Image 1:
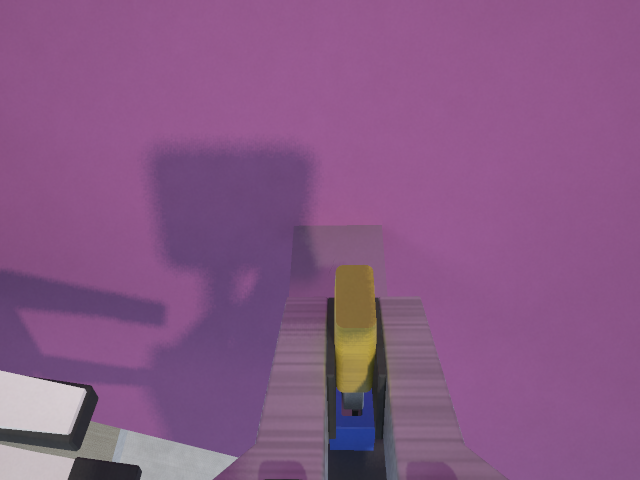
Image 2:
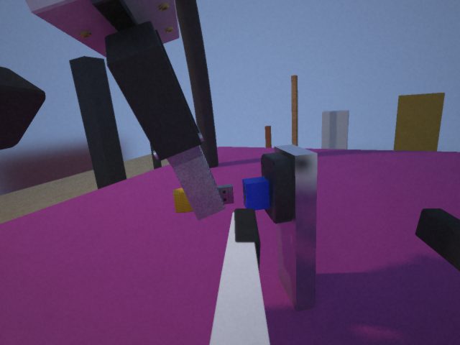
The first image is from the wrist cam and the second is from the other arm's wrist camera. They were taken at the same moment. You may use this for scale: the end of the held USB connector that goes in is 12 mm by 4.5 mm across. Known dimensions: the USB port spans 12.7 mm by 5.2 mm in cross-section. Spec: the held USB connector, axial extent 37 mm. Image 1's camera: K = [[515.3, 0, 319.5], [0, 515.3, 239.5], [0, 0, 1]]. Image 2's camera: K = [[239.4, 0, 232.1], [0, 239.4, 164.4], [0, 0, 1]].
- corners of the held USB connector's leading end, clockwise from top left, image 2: (231, 183), (232, 185), (234, 203), (232, 200)
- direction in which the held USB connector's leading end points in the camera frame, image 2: [0.98, -0.11, 0.15]
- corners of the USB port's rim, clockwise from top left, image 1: (341, 368), (361, 368), (362, 416), (341, 415)
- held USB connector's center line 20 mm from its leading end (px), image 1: (353, 342)
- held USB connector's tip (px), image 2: (232, 193)
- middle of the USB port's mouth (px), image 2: (244, 195)
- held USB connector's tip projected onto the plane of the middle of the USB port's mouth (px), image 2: (244, 191)
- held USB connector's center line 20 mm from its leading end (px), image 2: (202, 197)
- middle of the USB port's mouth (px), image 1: (351, 391)
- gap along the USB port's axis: 8.0 mm
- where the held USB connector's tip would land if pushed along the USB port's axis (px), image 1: (352, 399)

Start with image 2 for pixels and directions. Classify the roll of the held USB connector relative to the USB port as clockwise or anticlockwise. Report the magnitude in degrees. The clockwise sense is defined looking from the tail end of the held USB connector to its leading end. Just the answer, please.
0°
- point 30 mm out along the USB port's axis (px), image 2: (199, 201)
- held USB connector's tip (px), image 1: (352, 385)
